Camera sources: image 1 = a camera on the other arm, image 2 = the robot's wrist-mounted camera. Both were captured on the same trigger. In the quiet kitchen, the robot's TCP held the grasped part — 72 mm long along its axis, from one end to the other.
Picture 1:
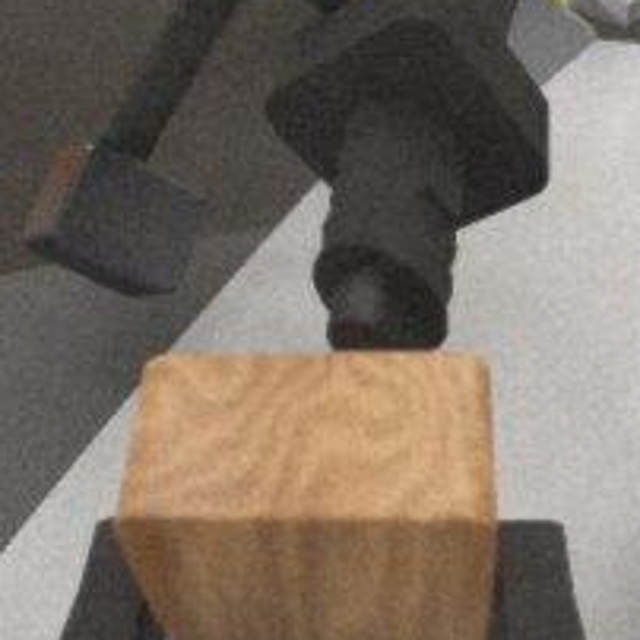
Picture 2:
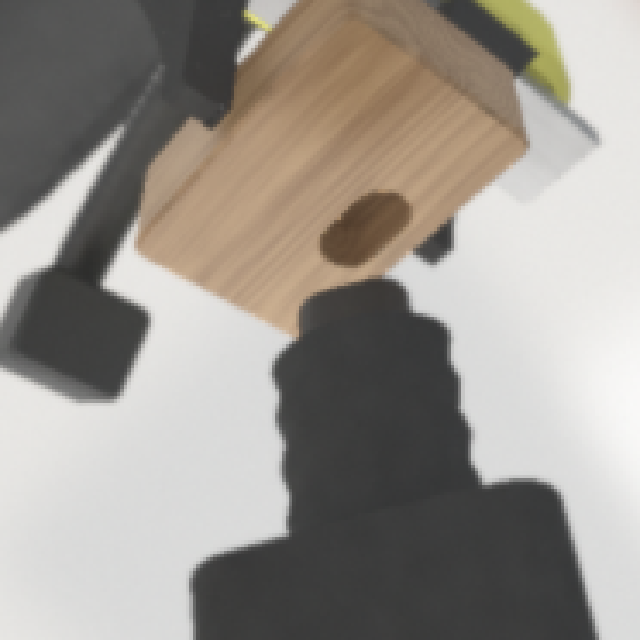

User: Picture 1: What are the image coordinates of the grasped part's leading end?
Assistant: (372, 356)

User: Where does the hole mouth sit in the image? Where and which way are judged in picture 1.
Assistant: (405, 485)

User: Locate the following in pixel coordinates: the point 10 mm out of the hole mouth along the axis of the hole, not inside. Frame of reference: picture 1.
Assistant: (406, 410)

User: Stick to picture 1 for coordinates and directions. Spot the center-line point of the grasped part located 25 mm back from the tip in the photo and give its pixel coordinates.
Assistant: (396, 216)

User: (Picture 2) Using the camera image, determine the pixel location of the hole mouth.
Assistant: (365, 229)

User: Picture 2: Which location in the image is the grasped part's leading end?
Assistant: (352, 303)

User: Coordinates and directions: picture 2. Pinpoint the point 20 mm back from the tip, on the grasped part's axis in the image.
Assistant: (372, 430)

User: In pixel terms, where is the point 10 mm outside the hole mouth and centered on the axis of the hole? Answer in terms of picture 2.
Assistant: (367, 277)

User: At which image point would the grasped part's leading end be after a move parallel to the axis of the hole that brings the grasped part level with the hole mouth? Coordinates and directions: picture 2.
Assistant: (349, 208)

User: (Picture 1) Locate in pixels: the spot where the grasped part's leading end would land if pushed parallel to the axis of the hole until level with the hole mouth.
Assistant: (367, 493)

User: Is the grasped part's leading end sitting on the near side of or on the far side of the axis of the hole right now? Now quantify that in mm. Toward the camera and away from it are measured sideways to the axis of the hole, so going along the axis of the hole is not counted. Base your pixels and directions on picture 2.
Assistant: 3.9 mm to the near side

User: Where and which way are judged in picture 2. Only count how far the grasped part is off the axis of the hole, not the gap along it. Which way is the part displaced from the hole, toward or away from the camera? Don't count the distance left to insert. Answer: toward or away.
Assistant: toward

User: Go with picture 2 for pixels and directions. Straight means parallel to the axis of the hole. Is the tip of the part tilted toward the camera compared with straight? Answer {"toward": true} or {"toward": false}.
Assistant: {"toward": true}

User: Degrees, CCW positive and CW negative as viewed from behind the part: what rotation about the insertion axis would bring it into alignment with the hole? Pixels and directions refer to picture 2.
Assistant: 35°

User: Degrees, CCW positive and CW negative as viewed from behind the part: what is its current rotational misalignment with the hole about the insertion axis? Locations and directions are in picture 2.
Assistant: -35°

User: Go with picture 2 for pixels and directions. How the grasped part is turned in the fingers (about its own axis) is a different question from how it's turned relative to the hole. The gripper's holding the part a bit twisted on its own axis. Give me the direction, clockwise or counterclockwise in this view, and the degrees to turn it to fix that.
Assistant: Clockwise, 9°

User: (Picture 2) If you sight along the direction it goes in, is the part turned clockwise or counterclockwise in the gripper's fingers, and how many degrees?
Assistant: Counterclockwise, 9 degrees

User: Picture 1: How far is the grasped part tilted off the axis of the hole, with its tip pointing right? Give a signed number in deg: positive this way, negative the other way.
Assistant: -5

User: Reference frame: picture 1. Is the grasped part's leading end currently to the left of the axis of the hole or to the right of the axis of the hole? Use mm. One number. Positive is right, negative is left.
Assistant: -4.1
